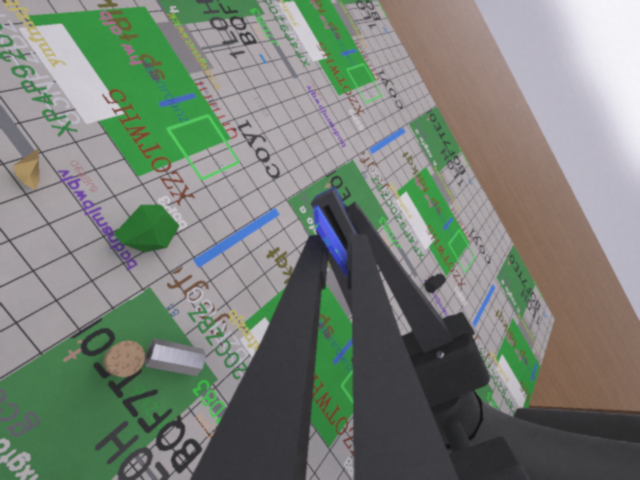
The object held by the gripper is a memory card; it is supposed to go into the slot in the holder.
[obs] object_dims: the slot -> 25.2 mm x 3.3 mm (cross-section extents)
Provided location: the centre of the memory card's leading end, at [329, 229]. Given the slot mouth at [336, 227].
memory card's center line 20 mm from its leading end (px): [332, 243]
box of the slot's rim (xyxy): [322, 204, 350, 250]
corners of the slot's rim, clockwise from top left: [322, 207], [328, 204], [350, 247], [345, 250]
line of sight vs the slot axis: 12.3°
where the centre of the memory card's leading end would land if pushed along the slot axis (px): [332, 217]
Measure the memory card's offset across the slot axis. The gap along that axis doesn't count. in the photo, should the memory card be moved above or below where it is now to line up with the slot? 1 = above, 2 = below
2
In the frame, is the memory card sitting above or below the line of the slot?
Above
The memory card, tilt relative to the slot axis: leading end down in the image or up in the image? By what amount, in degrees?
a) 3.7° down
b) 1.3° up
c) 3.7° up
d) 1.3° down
c
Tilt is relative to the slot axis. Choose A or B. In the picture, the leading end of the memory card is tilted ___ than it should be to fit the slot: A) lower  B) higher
B
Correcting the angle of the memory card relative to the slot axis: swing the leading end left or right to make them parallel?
right
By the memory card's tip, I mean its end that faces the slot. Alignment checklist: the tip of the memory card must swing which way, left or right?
right
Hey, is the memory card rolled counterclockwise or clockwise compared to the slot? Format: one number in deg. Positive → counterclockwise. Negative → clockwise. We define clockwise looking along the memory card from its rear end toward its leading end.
3.4
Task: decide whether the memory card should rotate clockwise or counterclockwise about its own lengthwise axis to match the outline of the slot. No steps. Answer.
clockwise
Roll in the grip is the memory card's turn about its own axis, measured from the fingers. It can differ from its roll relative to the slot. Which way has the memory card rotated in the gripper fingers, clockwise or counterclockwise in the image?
Counterclockwise
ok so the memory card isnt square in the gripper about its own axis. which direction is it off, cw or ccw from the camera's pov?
ccw
